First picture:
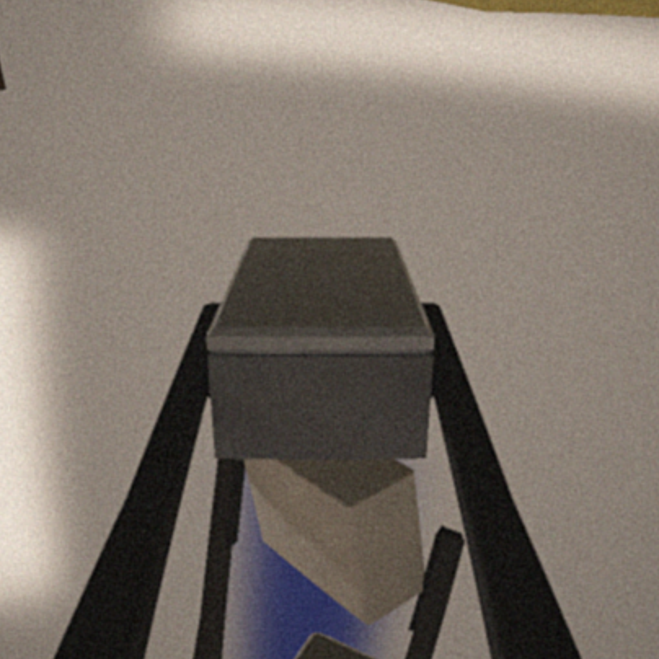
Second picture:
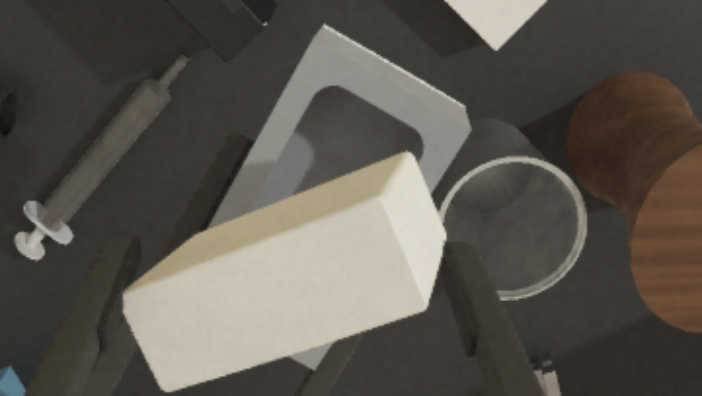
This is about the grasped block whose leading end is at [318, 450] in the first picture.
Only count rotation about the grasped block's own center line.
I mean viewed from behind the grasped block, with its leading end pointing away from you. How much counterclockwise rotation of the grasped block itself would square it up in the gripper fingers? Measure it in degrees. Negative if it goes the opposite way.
-25
